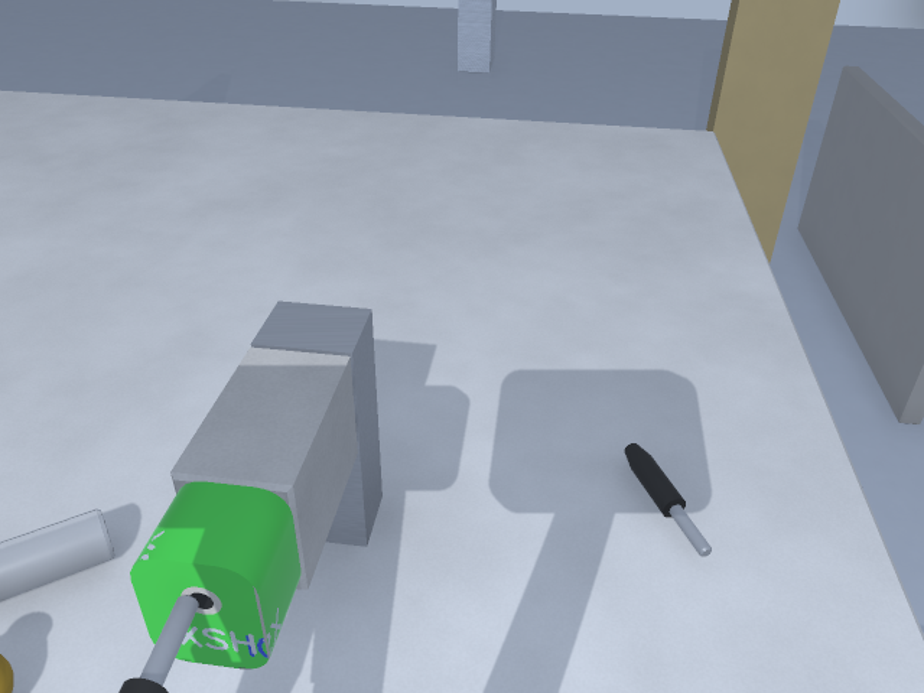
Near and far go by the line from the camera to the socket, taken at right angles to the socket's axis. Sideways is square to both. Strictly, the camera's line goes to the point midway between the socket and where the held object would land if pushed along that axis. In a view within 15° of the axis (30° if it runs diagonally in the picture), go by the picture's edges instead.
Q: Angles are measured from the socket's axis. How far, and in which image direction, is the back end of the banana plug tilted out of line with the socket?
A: 2° to the right

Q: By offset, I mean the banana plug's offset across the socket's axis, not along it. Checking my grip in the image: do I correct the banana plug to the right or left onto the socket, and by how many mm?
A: Right, 2.0 mm
